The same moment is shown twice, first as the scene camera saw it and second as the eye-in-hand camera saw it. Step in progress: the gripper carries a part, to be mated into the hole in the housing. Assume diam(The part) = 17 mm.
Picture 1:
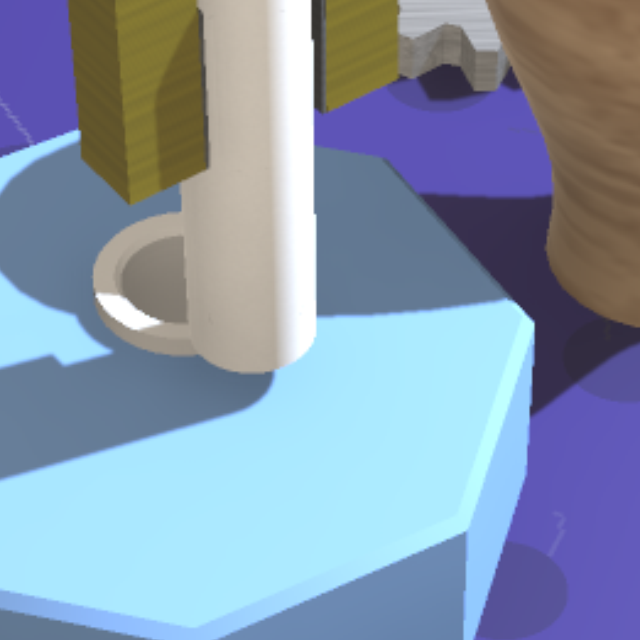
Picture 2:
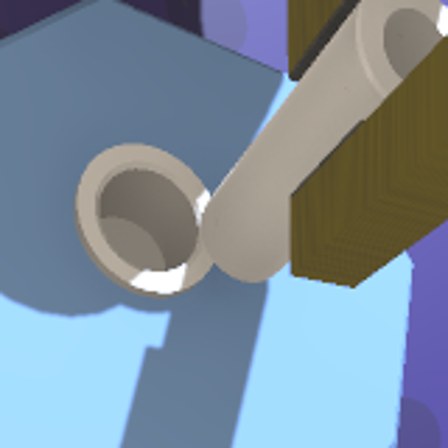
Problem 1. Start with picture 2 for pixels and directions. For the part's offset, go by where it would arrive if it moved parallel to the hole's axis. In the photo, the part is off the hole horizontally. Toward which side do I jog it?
The left side
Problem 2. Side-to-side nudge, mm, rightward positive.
-17 mm
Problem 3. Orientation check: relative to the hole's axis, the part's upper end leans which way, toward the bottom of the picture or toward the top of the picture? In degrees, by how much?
0 degrees
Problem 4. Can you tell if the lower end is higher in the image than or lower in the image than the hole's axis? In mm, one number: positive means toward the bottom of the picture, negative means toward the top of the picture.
0
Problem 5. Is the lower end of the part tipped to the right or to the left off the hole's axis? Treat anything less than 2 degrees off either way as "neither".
neither
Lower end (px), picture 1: (252, 328)
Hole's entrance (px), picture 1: (186, 274)
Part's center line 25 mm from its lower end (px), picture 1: (247, 183)
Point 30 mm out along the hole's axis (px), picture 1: (175, 99)
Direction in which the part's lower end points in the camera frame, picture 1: [-0.01, 0.63, 0.78]
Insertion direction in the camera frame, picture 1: [-0.01, 0.63, 0.78]
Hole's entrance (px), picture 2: (151, 218)
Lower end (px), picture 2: (245, 235)
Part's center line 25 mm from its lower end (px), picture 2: (299, 176)
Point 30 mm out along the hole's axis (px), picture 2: (203, 139)
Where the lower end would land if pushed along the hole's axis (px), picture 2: (239, 240)
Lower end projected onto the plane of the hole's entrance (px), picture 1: (253, 343)
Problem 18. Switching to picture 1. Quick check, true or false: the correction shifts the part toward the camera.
False
